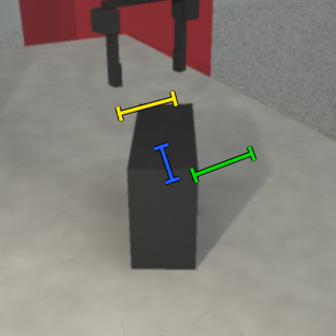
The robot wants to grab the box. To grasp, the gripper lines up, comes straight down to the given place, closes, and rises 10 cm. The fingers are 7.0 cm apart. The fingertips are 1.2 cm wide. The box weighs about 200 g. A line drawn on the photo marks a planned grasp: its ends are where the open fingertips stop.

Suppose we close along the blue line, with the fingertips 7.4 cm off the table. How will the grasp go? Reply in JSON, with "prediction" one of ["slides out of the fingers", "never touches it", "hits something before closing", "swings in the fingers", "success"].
{"prediction": "hits something before closing"}
